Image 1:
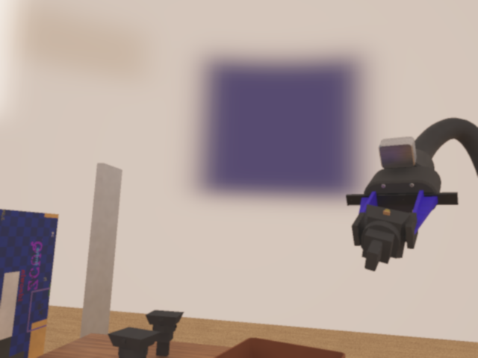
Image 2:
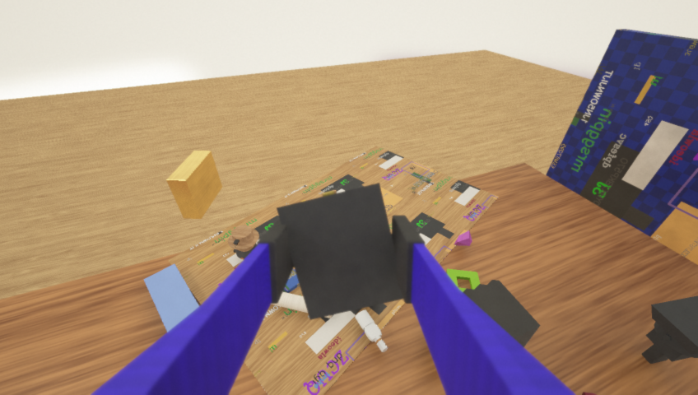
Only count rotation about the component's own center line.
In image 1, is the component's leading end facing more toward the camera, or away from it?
Toward

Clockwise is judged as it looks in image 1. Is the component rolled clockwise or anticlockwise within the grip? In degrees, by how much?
Clockwise, 14 deg

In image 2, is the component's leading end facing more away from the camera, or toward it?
Away

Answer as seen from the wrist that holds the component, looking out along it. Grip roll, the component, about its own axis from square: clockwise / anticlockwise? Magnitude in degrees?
Anticlockwise, 14 deg
